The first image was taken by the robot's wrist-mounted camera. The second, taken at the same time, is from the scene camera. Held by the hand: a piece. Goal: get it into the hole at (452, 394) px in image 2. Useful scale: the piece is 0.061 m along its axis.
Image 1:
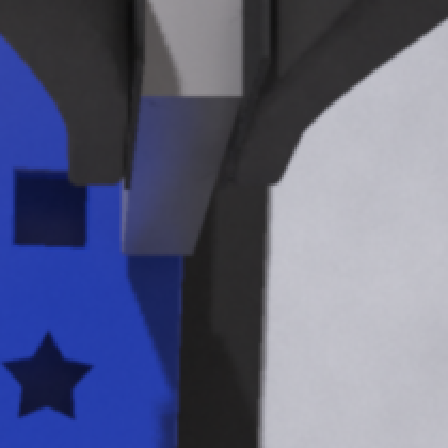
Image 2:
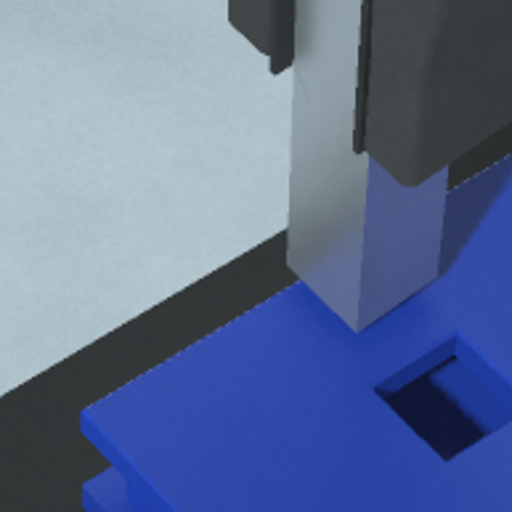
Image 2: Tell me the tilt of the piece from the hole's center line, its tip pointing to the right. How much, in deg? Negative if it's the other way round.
+1
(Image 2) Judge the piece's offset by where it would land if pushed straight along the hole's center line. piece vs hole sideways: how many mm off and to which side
12.1 mm, left
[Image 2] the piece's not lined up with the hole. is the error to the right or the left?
to the left
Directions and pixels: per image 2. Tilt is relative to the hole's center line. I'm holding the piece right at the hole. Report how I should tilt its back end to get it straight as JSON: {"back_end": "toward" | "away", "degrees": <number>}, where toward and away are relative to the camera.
{"back_end": "away", "degrees": 6}
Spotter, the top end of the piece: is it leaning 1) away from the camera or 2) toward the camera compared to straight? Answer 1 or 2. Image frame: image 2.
2
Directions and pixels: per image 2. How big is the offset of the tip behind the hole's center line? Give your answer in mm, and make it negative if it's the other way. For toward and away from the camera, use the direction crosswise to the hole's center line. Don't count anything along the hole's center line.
+14.4
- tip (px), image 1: (156, 220)
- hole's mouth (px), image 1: (51, 209)
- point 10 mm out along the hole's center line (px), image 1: (53, 193)
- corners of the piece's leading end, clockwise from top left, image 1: (121, 184), (192, 184), (192, 255), (121, 255)
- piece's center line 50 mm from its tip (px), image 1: (181, 88)
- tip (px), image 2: (361, 270)
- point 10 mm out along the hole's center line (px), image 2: (459, 340)
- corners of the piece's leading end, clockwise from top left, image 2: (286, 264), (366, 209), (437, 276), (356, 333)
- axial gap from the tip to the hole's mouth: 2.8 mm
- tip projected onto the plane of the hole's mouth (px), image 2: (360, 286)
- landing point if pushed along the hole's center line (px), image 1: (155, 224)
